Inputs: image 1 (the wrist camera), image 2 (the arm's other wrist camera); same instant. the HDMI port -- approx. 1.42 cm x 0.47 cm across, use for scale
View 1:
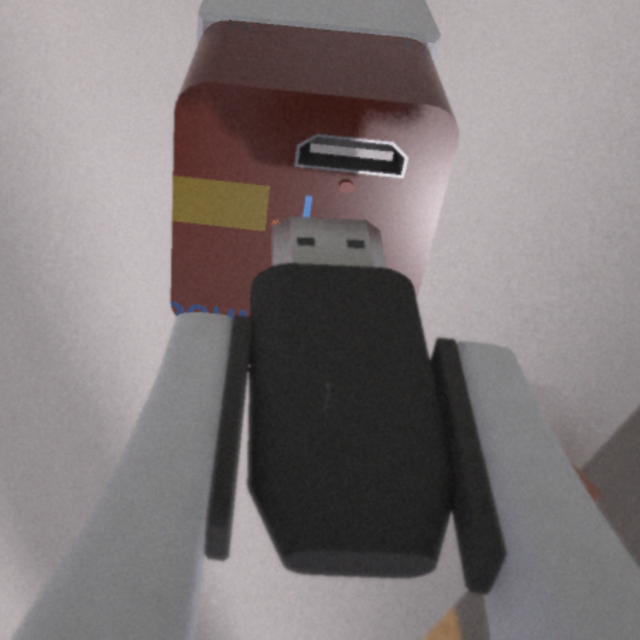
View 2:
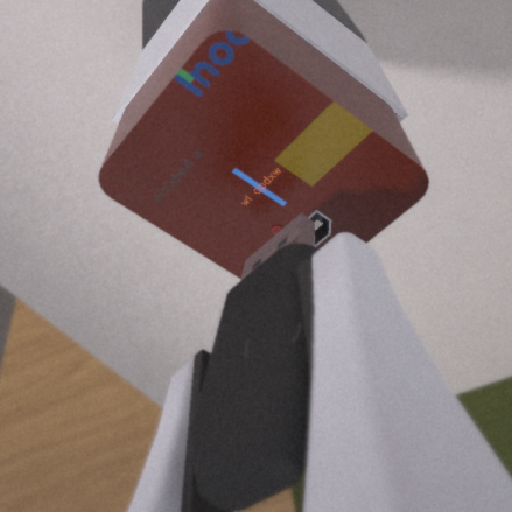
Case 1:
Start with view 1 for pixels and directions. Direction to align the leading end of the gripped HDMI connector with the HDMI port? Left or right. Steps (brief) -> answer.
Leading end at [326, 228], HDMI port at [351, 155]
Gap along the axis ≈ 7.7 mm
Pushed straight in, it lands at [325, 193]
Its miss has a component of 28.9 px left
Scale that way ≈ 7.29 px/mm
Offset = 28.9 / 7.29 = 4.0 mm
Final answer: right
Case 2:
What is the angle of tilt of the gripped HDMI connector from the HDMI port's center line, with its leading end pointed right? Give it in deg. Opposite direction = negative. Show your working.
Leading end at [326, 228]
30 mm back along its center line: [350, 472]
If it were straight, that would be at [331, 443]
The difference has a component of 16.0 px right
At about 10.92 px/mm, that's 16.0 / 10.92 = 1.5 mm
Its tail end leans asin(1.5 / 30) = 3° that way, so its leading end points left
Final answer: -3
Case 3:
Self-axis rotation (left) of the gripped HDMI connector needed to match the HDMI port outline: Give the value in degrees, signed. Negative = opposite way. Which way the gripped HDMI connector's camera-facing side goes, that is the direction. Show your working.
Across its leading end, its midline runs from [272, 226] to [379, 231]
Matched to the HDMI port, that would run from [272, 225] to [379, 231]
So it's rolled about 1° left
Final answer: -1
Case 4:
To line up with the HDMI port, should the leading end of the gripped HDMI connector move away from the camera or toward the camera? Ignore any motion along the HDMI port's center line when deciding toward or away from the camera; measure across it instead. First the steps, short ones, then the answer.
View 1: leading end at [326, 228], HDMI port at [351, 155]
View 2: leading end at [283, 244], HDMI port at [299, 243]
Let g be the gap along the axis, d the offset away from view 1's camera, and s the offset to the right in view 1
s ≈ -4.0 mm
In view 1 it looks 9.2 mm out along the axis: 0.55 g + 0.84 d + 0.03 s = 9.2
In view 2 it looks 0.0 mm out along the axis: 0.66 g - 0.45 d + 0.6 s = 0.0
Solving: g = 7.7 mm, d = 6.0 mm
Final answer: toward
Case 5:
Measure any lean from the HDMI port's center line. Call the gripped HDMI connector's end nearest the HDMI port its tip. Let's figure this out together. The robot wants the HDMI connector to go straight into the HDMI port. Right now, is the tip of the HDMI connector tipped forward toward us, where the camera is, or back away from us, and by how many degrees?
Forward toward us, 9 degrees.
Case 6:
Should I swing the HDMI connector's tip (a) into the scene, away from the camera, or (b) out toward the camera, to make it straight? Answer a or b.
a
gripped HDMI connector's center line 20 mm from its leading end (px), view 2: [267, 344]
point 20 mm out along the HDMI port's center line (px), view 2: [312, 336]
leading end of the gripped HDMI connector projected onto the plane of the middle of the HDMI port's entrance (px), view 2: [280, 214]
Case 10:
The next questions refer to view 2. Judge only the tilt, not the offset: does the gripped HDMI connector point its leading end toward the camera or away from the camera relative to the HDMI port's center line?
away
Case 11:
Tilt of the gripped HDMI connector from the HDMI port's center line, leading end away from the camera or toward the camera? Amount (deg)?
away, 3°
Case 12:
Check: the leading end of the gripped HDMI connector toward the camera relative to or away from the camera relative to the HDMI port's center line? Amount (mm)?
toward, 6.8 mm
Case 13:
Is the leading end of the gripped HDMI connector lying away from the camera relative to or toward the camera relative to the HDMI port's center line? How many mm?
toward, 6.8 mm
